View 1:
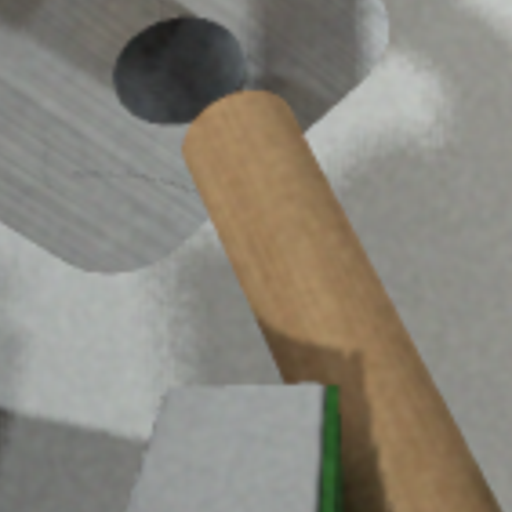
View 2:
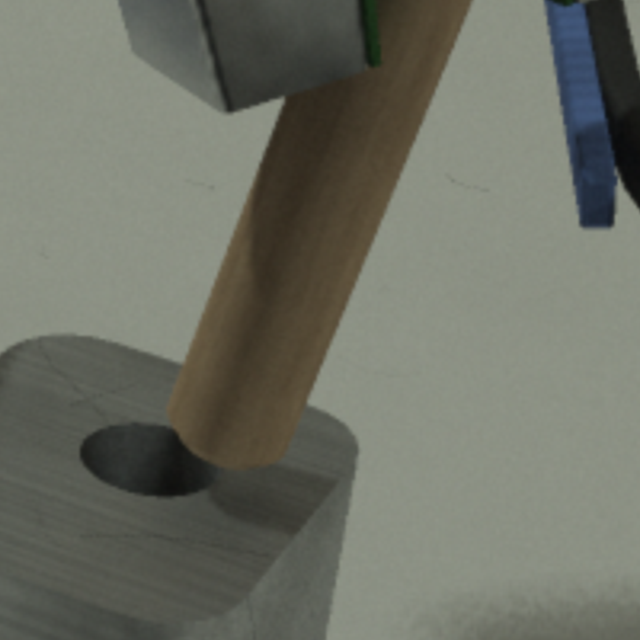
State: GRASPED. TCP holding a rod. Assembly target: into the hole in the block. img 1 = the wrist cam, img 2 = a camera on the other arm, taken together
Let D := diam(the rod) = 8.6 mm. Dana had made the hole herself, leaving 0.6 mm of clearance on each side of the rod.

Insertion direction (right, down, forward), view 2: [-0.12, 0.92, 0.36]
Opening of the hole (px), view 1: [179, 71]
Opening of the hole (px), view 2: [151, 459]
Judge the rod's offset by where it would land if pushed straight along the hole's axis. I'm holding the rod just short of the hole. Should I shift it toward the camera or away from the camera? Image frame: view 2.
I should shift it away from the camera.
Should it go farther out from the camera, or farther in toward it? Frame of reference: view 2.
Farther out from the camera, 1 mm.
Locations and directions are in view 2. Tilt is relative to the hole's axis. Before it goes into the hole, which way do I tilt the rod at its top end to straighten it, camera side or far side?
Far side
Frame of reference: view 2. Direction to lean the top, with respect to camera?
Away from the camera.
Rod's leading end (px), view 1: [231, 123]
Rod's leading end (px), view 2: [220, 442]
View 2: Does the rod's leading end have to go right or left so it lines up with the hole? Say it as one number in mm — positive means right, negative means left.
-5
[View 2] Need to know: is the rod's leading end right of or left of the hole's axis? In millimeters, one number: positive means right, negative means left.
5
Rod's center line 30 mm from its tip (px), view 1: [391, 451]
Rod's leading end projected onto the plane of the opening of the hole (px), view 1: [225, 100]
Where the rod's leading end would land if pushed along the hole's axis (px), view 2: [215, 478]
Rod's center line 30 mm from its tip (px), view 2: [376, 53]
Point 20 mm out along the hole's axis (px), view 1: [225, 254]
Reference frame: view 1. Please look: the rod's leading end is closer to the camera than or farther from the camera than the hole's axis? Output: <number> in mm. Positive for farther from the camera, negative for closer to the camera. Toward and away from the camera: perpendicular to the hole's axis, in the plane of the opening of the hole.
4
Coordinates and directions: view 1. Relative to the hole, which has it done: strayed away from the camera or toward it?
away
